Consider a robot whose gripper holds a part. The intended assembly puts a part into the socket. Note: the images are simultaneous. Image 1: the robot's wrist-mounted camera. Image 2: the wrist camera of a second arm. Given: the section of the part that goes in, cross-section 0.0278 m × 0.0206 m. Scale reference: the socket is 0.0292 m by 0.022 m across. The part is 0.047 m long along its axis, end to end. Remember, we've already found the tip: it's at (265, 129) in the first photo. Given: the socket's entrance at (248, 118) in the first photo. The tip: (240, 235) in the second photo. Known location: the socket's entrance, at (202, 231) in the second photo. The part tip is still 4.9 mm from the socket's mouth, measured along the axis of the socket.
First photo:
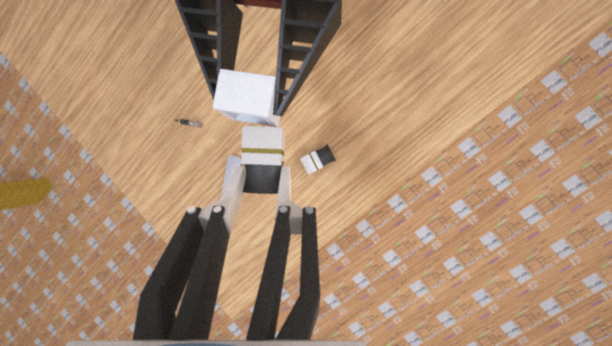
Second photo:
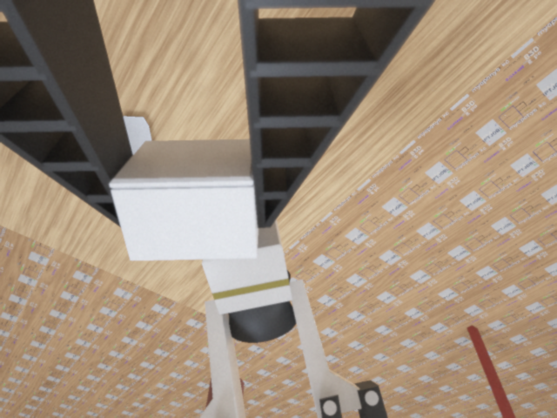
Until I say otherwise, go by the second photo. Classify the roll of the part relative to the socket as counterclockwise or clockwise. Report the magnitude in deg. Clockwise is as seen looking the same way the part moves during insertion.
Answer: Clockwise, 6°
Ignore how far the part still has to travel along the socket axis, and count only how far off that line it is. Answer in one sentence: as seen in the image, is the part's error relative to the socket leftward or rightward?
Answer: Its error is rightward.
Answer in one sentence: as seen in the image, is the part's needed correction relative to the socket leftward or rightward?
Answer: Its needed correction is leftward.
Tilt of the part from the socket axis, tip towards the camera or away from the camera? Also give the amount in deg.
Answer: 0°
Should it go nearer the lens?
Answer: Yes
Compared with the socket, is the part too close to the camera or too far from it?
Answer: Too far
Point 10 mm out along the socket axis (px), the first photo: (245, 132)
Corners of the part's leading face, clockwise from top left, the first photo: (243, 125), (281, 127), (284, 132), (250, 131)
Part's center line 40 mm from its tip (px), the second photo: (260, 311)
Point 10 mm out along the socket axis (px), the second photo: (205, 254)
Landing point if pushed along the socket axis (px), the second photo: (239, 223)
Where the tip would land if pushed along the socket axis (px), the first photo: (266, 122)
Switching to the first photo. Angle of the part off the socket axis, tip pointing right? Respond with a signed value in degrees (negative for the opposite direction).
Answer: -8
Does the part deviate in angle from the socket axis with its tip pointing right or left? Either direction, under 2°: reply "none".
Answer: Left
